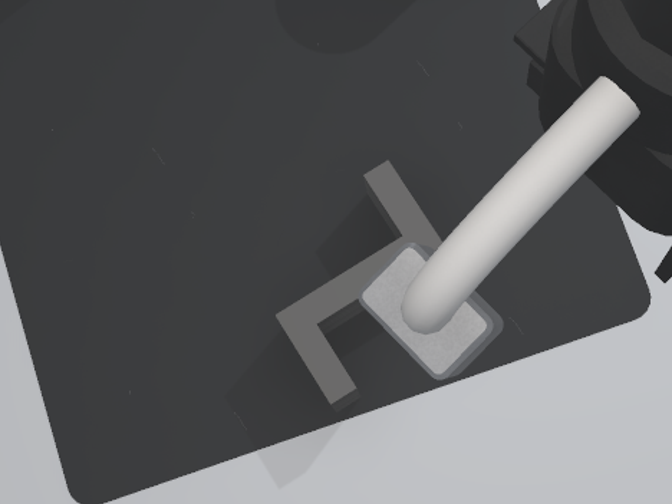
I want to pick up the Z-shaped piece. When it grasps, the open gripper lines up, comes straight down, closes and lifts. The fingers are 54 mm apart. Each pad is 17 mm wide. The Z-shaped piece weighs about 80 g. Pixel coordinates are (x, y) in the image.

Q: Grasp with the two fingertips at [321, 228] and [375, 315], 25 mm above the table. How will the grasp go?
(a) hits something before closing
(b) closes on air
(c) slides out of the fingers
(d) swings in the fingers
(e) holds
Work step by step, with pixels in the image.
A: Way in: clear.
The fingers overlap it by 10 mm from their tips.
Width at the pads: 14 mm
Once gripped, the pads press on it head-on.
Weight: about 80 g
Center of mass: [362, 286], 2 mm horizontally from the middle of where it's gripped
The pads can hold that.
Answer: e
